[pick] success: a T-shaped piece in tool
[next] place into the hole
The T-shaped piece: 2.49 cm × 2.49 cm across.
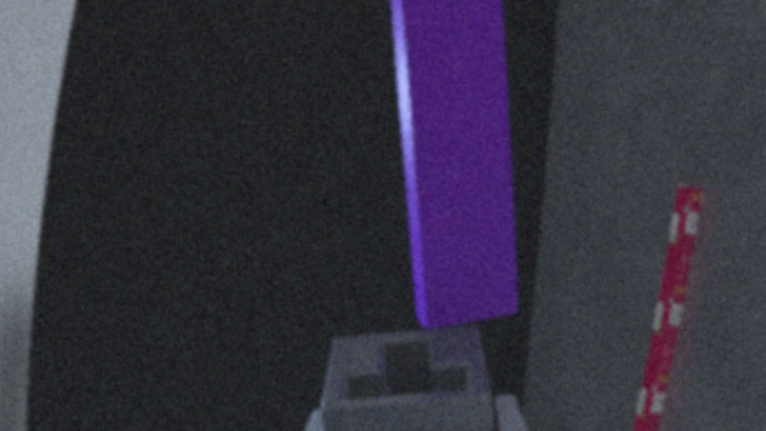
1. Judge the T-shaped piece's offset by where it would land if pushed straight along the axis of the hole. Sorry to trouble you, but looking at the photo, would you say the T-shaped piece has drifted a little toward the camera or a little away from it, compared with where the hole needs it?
away
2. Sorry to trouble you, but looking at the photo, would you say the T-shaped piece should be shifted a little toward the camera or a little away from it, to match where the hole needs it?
toward
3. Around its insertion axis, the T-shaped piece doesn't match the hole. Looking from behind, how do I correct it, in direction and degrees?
Clockwise by 16.6°
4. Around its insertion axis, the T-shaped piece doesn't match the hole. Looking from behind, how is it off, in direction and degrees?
Counter-clockwise by 16.6°
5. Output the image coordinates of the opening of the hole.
[405, 363]
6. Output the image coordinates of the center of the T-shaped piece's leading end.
[457, 305]
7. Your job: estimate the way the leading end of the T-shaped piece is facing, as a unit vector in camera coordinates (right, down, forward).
[0.07, 0.94, 0.33]
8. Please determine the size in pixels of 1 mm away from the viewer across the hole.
1.9
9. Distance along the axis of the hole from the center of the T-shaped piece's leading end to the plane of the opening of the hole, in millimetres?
1.1 mm
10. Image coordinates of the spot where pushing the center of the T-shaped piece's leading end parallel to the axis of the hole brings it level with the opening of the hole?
[457, 309]
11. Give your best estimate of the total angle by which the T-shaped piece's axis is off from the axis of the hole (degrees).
2.2
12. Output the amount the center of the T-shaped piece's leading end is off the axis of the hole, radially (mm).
33.1
